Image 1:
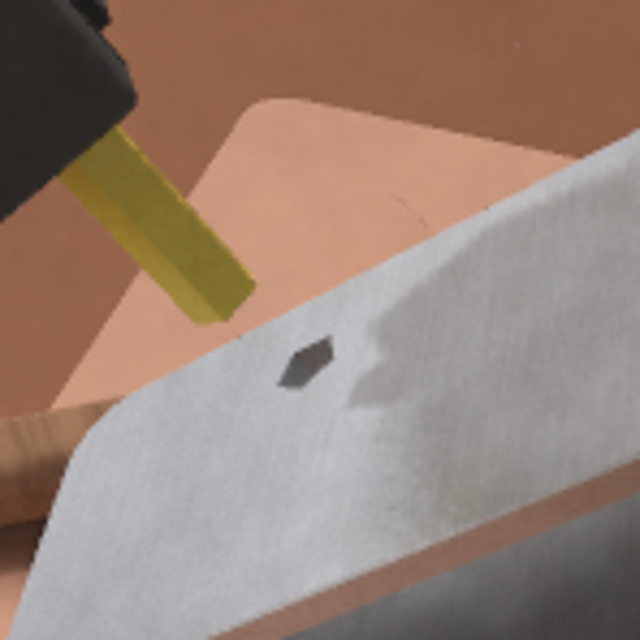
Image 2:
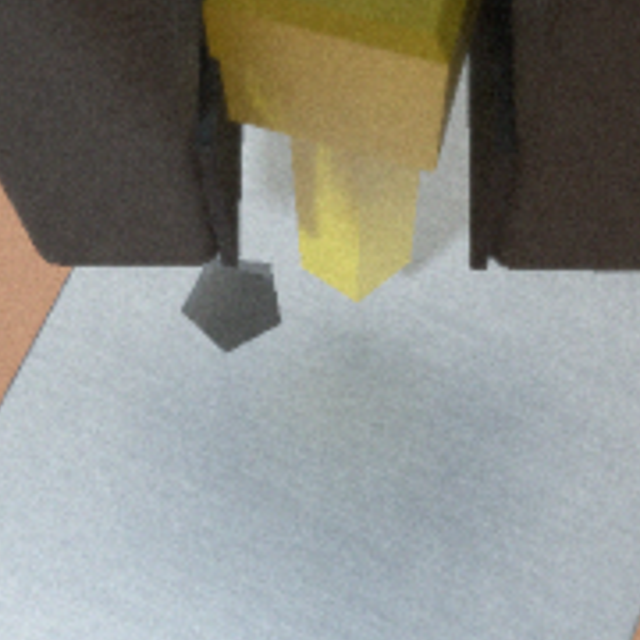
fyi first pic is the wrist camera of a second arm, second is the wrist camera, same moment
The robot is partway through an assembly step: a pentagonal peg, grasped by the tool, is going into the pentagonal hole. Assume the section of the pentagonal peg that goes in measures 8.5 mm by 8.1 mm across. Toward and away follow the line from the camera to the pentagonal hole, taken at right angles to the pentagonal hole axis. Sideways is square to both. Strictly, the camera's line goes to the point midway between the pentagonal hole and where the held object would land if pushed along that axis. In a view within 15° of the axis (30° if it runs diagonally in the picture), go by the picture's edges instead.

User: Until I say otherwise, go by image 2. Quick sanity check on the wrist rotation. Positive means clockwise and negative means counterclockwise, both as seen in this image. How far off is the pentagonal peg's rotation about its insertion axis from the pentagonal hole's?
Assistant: -10°
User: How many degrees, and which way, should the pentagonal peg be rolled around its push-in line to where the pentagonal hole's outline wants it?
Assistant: 10° clockwise.
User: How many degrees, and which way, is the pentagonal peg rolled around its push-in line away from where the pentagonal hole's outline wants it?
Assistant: 10° counterclockwise.
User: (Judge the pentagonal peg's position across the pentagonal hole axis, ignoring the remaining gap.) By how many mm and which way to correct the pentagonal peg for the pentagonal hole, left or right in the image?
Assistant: 10.3 mm left
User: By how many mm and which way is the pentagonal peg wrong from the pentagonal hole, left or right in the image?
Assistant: 10.3 mm right
